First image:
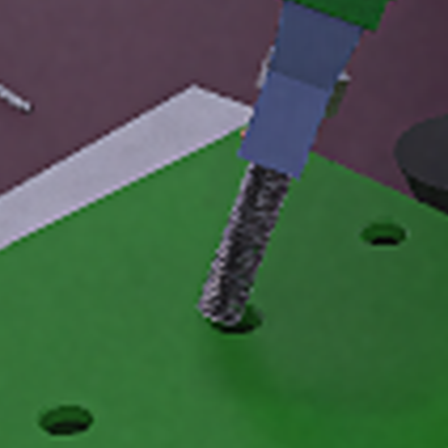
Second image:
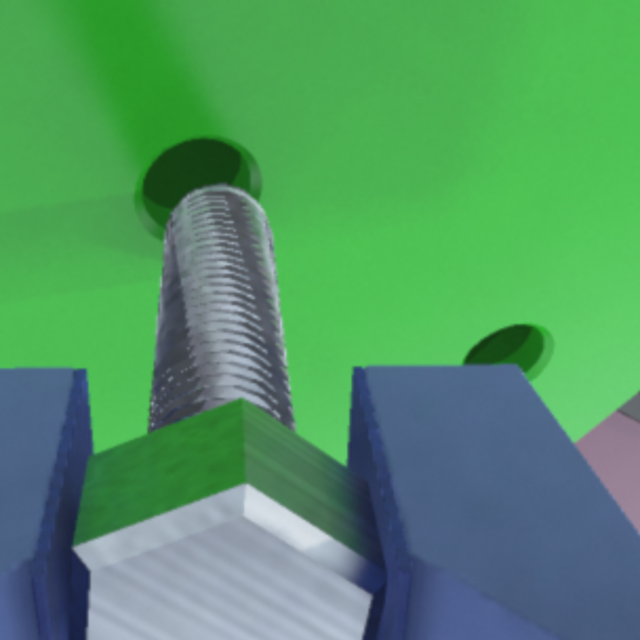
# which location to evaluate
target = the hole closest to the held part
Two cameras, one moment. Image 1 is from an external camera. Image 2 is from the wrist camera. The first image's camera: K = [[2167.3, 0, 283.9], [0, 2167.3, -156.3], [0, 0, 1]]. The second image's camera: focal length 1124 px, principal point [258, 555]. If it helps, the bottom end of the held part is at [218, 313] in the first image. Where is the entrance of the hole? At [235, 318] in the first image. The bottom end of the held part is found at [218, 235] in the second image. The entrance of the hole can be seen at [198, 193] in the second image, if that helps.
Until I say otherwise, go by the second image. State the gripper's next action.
Tilt the held part's rear end 7 degrees right and 22 degrees away from the camera, pivoting on its tip. Move the held part 4 mm toward the camera. Then guide it straight in.
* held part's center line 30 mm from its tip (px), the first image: [264, 186]
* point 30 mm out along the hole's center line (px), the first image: [231, 195]
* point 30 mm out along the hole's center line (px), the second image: [284, 434]
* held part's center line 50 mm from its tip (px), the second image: [222, 539]
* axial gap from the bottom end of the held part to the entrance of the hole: 2 mm
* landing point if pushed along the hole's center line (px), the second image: [214, 222]
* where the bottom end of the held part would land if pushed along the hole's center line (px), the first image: [218, 321]
